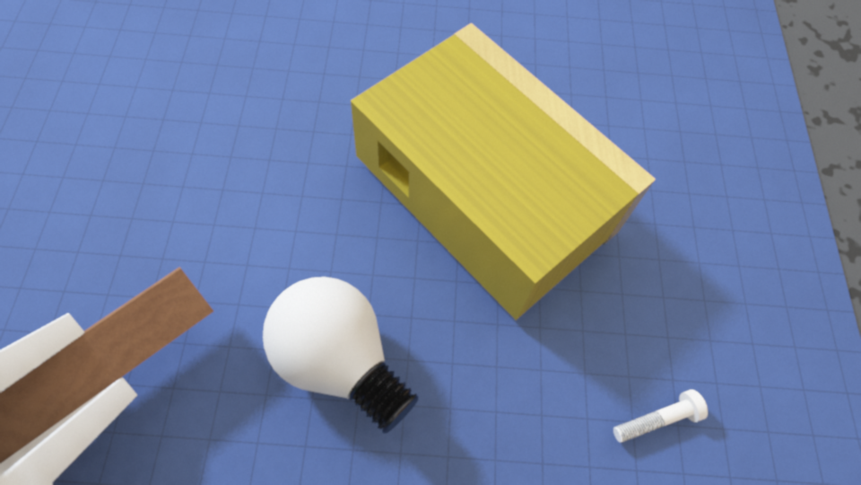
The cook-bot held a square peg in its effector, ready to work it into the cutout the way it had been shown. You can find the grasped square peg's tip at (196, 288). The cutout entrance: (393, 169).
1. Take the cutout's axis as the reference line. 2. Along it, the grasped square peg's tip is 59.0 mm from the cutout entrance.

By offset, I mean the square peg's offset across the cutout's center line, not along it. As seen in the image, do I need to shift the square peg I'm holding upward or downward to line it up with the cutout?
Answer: downward
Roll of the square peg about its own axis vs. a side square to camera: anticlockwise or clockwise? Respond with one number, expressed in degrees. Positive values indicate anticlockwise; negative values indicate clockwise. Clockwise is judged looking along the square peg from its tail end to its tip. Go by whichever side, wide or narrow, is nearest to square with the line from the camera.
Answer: -5
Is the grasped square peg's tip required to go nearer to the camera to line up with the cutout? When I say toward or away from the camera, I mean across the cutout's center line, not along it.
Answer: yes
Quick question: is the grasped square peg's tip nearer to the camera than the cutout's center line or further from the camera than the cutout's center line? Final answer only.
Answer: further
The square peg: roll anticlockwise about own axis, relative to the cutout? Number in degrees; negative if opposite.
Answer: -33
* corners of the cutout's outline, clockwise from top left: (377, 140), (409, 172), (408, 197), (378, 167)
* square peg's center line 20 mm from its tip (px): (121, 339)
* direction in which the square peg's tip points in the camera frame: [0.75, -0.58, 0.33]
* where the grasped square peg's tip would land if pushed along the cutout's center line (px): (382, 159)
